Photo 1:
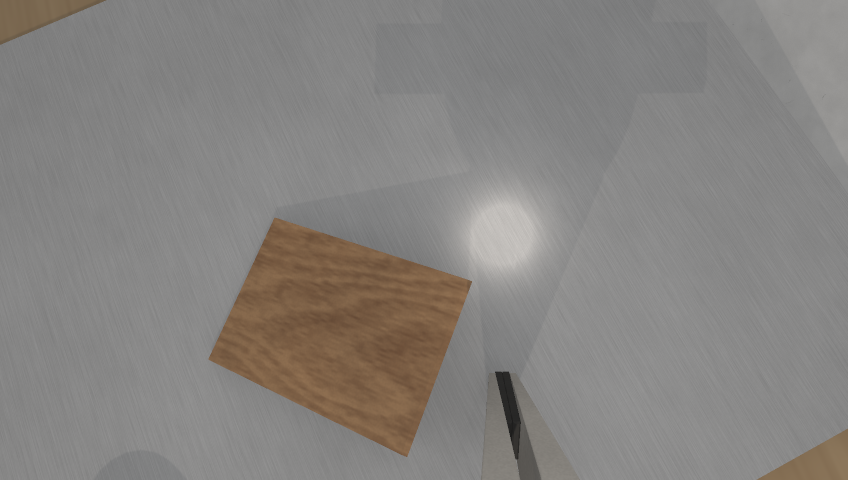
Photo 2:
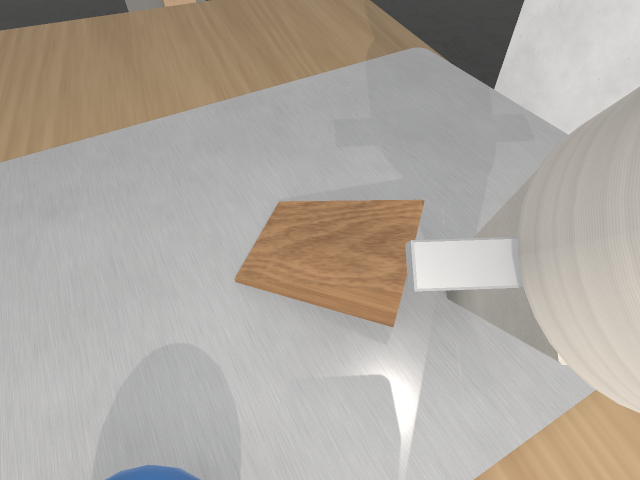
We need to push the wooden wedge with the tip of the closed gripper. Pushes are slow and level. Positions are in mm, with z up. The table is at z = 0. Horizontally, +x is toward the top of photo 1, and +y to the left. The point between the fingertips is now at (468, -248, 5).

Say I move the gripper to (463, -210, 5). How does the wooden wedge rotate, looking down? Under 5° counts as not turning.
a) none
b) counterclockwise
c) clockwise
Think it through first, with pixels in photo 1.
The push goes from (500, 387) to (397, 401).
In photo 1, it goes mostly left.
The center of mass is at (363, 334).
The push's line passes below the center of mass.
Pushing left, below the center of mass, turns it clockwise.
Answer: c

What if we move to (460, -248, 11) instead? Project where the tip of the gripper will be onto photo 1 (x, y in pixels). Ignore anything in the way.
(503, 413)

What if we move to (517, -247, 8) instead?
(495, 255)

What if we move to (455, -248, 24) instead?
(509, 432)
